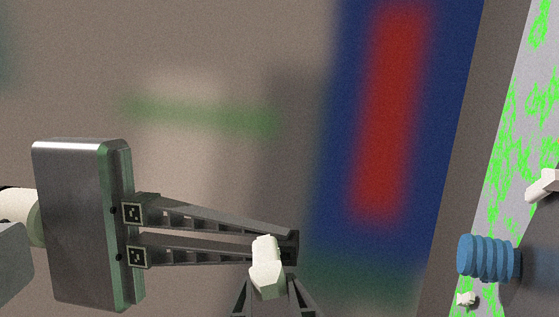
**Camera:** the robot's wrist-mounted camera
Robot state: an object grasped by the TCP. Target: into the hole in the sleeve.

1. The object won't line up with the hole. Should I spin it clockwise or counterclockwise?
Spin it 11.3° clockwise.
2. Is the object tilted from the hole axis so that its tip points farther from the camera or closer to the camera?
farther
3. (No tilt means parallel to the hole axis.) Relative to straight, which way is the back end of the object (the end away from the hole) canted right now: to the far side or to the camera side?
Camera side
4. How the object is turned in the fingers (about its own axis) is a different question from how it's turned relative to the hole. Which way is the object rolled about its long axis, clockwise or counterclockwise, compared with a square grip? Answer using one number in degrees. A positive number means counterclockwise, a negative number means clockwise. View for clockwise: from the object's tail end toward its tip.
+11.3
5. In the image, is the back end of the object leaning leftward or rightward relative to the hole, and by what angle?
Rightward, 11.2°
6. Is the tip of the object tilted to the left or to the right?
The tip is tilted to the left.
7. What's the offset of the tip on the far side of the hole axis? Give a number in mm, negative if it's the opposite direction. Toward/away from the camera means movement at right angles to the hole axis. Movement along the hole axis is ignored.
-10.1
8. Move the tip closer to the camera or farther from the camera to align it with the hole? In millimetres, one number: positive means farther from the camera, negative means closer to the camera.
+10.1
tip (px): (264, 239)
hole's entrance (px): (283, 256)
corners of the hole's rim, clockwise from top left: (277, 251), (290, 252), (290, 260), (277, 259)
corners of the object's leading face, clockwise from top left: (256, 236), (269, 233), (271, 241), (258, 244)
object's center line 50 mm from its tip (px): (269, 290)
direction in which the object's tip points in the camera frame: [-0.09, -0.19, 0.98]
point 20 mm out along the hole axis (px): (279, 274)
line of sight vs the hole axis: 27.9 degrees
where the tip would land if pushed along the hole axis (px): (266, 233)
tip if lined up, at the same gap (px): (282, 262)
